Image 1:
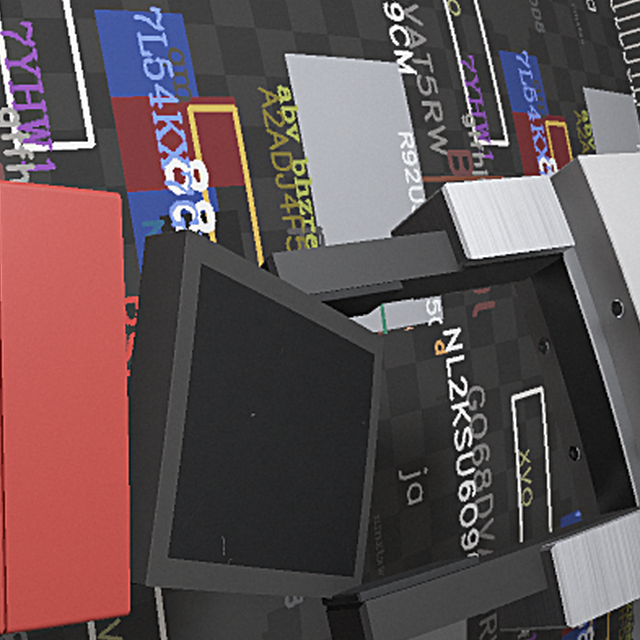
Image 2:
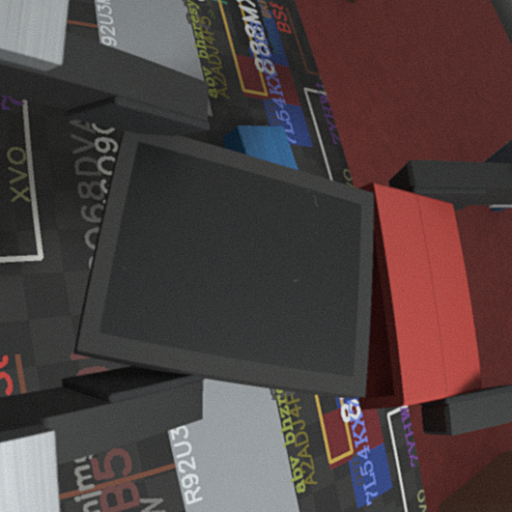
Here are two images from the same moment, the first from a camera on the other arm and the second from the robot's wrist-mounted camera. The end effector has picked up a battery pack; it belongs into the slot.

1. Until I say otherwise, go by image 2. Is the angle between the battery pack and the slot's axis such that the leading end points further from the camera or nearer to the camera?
nearer

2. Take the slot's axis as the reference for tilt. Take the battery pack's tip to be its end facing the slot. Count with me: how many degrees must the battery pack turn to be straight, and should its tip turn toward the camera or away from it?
16 degrees, away from the camera.
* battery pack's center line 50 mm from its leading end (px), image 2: (217, 260)
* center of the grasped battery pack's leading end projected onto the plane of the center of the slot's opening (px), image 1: (110, 402)

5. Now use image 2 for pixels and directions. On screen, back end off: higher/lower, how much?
Higher, 8°

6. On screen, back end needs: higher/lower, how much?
Lower, 8°
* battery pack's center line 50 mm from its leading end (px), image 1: (286, 444)
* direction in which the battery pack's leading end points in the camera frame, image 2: [0.94, 0.23, 0.25]
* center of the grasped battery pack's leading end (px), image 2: (362, 293)
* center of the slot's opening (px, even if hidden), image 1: (97, 404)

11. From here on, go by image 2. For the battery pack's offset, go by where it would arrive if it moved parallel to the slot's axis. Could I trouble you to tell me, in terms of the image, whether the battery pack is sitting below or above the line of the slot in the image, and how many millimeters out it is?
Above, 0.8 mm

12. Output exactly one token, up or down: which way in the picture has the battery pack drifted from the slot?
up
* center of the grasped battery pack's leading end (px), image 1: (147, 402)

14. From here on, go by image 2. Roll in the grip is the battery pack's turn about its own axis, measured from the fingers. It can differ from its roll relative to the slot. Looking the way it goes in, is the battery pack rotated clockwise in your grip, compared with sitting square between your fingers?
No
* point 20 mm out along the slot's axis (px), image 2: (327, 294)
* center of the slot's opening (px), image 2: (368, 296)
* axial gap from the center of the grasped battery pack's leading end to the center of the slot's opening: 8.3 mm
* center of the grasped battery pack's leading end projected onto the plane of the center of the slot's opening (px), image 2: (378, 294)

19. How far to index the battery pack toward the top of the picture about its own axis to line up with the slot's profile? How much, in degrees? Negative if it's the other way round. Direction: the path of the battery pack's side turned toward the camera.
1
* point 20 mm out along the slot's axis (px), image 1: (181, 402)

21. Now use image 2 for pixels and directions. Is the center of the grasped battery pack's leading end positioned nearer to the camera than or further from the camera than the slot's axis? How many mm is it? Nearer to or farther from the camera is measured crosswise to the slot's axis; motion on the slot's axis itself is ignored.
nearer, 4.5 mm

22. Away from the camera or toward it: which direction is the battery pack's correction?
Away from the camera.
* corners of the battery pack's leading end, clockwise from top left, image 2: (356, 205), (373, 193), (365, 396), (346, 398)
